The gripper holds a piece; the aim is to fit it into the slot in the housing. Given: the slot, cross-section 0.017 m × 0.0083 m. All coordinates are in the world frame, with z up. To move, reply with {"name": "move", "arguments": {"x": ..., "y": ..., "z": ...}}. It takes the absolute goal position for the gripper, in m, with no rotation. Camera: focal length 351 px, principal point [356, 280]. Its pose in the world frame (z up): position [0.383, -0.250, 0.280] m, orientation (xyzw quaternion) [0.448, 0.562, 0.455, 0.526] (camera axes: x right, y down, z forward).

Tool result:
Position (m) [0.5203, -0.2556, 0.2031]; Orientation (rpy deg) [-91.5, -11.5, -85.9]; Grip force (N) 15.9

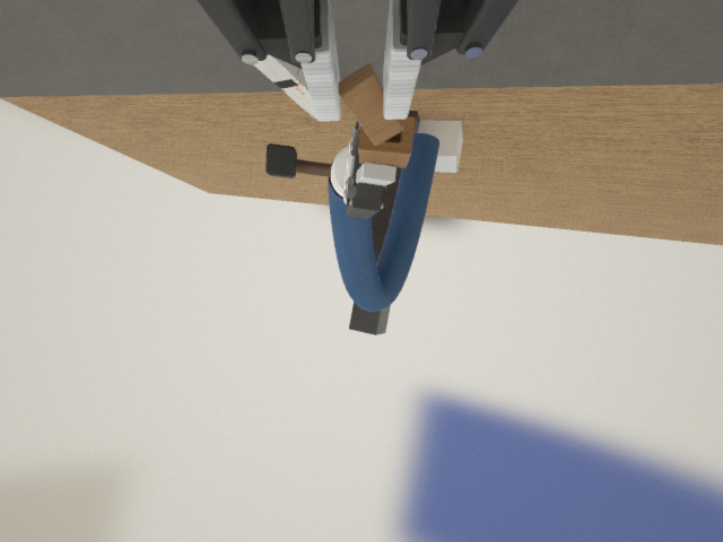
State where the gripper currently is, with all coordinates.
[0.5203, -0.2556, 0.2031]
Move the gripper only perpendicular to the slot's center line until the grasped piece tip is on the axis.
{"name": "move", "arguments": {"x": 0.5201, "y": -0.2560, "z": 0.1931}}
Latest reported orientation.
[-91.5, -11.5, -85.9]
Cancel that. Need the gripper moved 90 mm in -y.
{"name": "move", "arguments": {"x": 0.5203, "y": -0.3456, "z": 0.2031}}
